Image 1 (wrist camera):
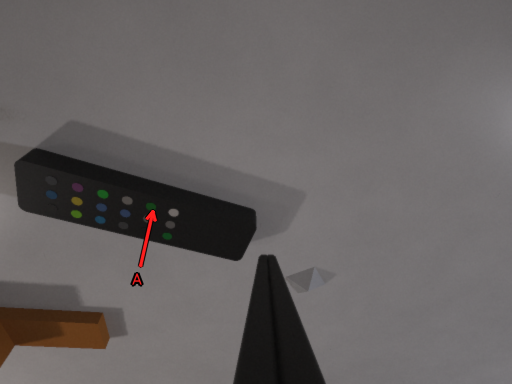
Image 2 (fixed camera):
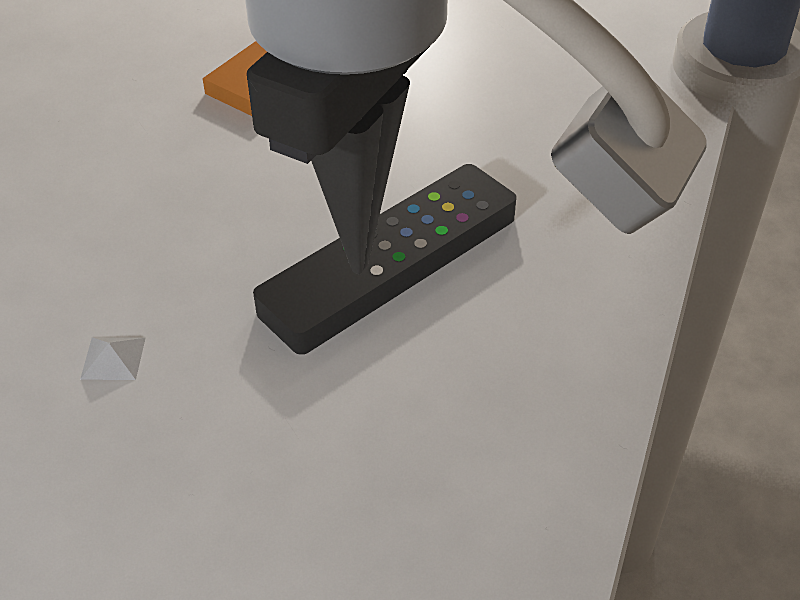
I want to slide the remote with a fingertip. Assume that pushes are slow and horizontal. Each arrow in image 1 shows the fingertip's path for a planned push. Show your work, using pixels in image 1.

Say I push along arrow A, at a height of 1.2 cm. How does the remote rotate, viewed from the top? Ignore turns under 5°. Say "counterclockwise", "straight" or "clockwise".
Center of mass: (146, 210)
Path: (140, 265) to (152, 211)
Looking along the push, its line passes 0.5 cm right of the center of mass.
Pushing on the right turns it counterclockwise.
Answer: counterclockwise
